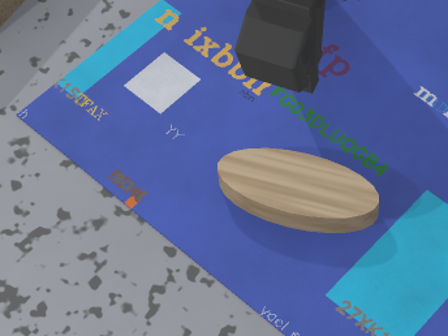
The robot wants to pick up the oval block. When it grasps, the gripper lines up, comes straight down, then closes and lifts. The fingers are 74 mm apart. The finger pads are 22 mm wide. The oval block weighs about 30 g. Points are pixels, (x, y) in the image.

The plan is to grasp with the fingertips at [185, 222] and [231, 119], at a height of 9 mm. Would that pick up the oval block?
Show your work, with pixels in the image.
Way in: clear.
The fingers overlap it by 8 mm from their tips.
They meet a corner or a slope.
That's too steep for friction to hold.
Answer: No
